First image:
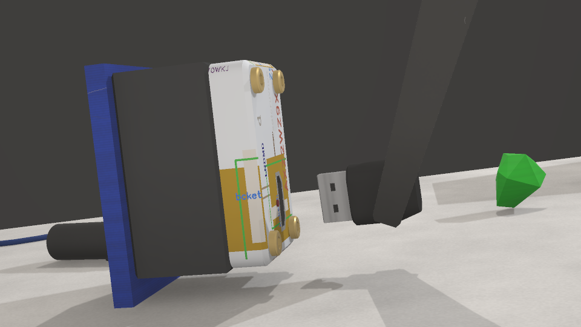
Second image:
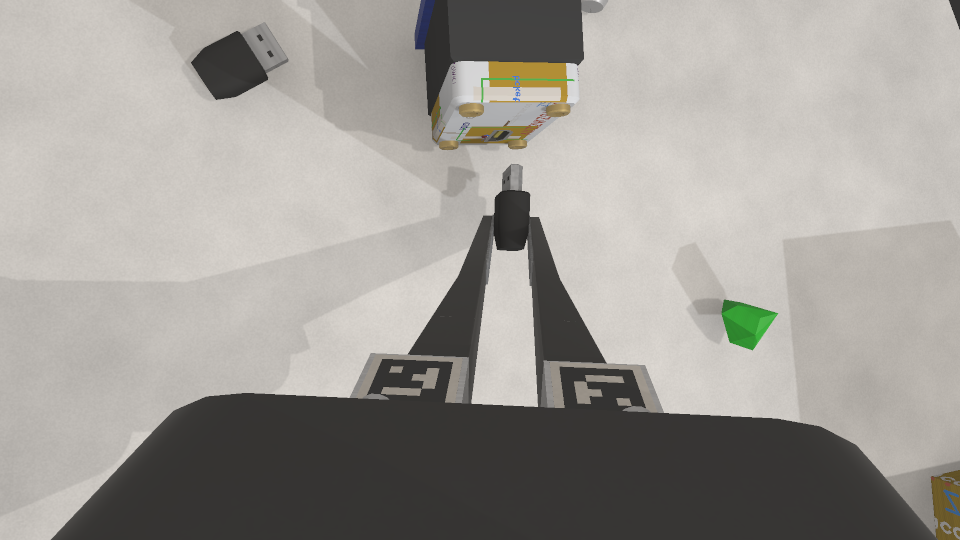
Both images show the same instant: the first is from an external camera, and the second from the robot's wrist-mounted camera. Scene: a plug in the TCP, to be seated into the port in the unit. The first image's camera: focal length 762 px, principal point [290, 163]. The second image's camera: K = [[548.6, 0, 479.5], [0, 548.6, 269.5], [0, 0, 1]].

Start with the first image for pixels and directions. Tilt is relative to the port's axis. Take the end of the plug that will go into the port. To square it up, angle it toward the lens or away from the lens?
Toward the lens
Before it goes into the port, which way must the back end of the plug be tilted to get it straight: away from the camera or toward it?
The back end must be tilted 6° away from the camera.
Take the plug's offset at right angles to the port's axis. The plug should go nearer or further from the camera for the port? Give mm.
Nearer, 4.5 mm.
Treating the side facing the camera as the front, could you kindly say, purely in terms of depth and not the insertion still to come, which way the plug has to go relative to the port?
Toward the front
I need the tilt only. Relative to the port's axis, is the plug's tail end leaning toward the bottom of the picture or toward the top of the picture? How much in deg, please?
up, 1°
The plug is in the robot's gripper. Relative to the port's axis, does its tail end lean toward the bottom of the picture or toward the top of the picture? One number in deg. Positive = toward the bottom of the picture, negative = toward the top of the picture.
-1
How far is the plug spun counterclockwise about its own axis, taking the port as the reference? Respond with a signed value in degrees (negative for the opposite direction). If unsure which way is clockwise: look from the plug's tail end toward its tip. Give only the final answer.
2
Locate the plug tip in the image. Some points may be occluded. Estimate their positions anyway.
[322, 197]
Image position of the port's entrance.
[281, 200]
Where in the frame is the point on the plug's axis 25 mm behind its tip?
[407, 188]
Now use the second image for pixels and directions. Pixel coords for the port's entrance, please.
[499, 135]
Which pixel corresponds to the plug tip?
[513, 168]
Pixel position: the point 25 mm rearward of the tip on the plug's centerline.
[510, 241]
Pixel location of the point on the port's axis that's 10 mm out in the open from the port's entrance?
[500, 165]
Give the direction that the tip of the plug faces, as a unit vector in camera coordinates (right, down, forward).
[0.04, -1.00, 0.04]
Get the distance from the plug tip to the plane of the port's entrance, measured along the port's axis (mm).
11.1 mm
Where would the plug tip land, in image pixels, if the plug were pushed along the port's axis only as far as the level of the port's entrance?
[511, 136]
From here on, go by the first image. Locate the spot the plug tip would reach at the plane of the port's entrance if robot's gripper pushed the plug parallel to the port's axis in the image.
[284, 201]
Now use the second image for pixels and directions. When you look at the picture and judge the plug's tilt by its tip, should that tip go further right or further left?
The tip should go further left.
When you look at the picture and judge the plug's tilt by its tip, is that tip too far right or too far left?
The tip is too far right.
